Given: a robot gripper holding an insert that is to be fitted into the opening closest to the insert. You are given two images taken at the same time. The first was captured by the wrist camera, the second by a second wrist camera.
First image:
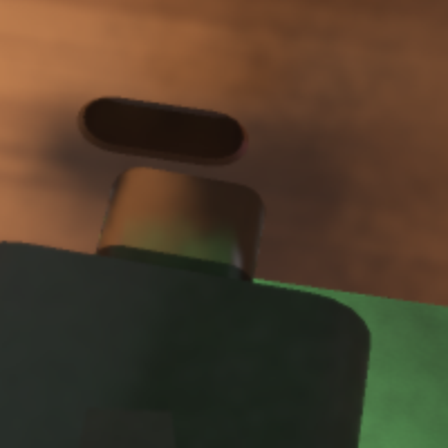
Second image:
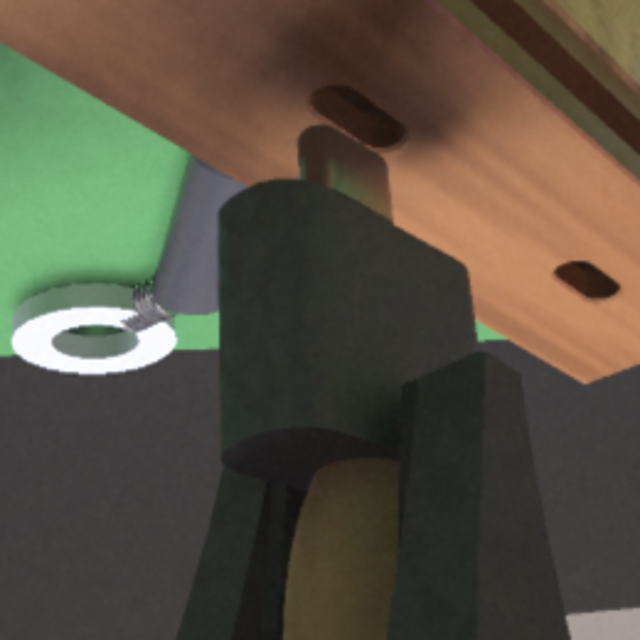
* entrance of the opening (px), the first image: (162, 132)
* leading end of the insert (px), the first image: (190, 194)
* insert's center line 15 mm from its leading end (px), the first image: (154, 359)
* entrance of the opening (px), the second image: (358, 120)
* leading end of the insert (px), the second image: (343, 151)
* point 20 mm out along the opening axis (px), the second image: (365, 284)
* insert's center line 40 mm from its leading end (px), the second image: (373, 542)
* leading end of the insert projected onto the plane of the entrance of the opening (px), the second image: (341, 107)
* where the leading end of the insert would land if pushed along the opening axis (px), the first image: (198, 138)
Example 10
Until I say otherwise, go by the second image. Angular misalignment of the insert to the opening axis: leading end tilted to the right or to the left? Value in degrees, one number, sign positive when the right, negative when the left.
-2.1
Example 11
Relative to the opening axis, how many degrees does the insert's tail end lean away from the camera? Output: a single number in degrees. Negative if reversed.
2.0
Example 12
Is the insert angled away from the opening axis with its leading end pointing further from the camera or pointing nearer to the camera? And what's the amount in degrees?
nearer, 2.0 degrees
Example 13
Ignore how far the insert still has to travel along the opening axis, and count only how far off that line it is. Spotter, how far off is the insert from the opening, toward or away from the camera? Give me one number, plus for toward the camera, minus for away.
+2 mm
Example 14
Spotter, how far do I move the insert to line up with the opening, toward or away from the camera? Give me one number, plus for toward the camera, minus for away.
-2 mm
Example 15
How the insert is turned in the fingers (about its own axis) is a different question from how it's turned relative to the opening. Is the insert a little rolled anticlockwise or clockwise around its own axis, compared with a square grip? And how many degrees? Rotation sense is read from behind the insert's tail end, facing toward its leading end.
clockwise, 0.6 degrees
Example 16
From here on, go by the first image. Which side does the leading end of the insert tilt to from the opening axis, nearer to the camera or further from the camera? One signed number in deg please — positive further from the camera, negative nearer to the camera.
-0.4
